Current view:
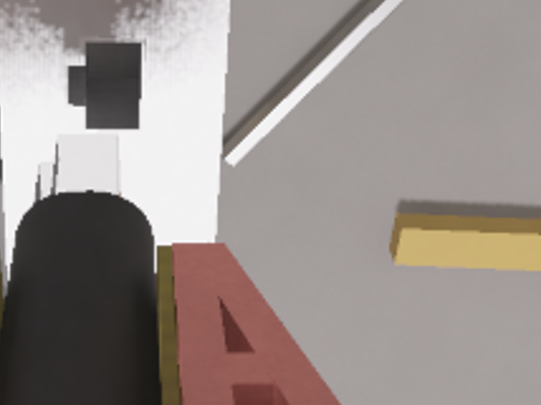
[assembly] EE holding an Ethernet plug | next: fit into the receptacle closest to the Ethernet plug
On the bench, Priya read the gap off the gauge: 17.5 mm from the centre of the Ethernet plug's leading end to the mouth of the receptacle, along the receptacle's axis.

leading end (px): (90, 179)
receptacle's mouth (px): (112, 86)
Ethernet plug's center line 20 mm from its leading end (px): (84, 283)
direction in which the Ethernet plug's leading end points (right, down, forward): [0.01, -0.51, 0.86]
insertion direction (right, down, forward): [0.01, -0.51, 0.86]
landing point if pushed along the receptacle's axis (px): (94, 107)
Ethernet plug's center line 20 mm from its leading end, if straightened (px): (84, 283)
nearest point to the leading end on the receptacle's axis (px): (111, 155)
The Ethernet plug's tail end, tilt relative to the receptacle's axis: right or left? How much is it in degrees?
0.0°
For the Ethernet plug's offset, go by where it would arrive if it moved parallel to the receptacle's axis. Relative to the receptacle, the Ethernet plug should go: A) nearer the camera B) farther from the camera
A
